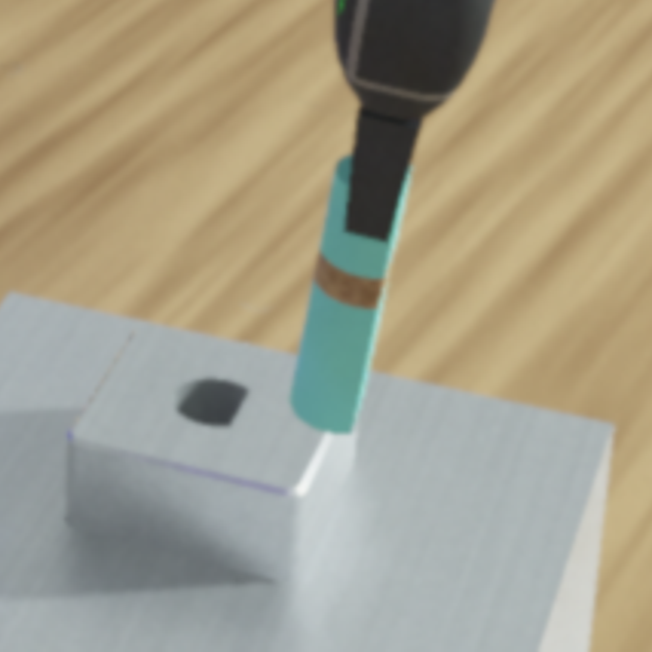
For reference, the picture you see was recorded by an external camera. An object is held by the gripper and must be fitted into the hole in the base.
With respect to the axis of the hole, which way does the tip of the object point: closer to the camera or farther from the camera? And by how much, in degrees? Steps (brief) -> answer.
If it were straight, the object would be seen about 57° from end-on
It's seen about 55° from end-on
Its tail end leans 57 - 55 = 2° closer to the camera, so its tip points farther from the camera
Answer: 2 degrees farther

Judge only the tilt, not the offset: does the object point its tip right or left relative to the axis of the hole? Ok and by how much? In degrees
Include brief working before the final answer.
Tip at [332, 409]
30 mm back along its center line: [406, 52]
If it were straight, that would be at [356, 39]
The difference has a component of 50.9 px right
At about 15.12 px/mm, that's 50.9 / 15.12 = 3.4 mm
Its tail end leans asin(3.4 / 30) = 7° that way, so its tip points left
Answer: 7 degrees left

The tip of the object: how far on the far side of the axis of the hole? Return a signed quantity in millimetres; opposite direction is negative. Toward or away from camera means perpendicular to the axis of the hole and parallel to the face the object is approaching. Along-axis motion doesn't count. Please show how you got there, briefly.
Tip at [332, 409], hole at [215, 402]
Gap along the axis ≈ 6.7 mm
Pushed straight in, it lands at [327, 486]
Its miss has a component of 73.7 px closer to the camera
Scale that way ≈ 7.52 px/mm
Offset = 73.7 / 7.52 = 9.8 mm
Answer: -9.8

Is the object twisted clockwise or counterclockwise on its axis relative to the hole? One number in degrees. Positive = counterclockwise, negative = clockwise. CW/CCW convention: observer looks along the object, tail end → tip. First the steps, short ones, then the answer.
Across its tip, its midline runs from [298, 400] to [366, 418]
Matched to the hole, that would run from [299, 398] to [365, 420]
So it's rolled about 5° counterclockwise
Answer: 5
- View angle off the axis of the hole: 57 degrees
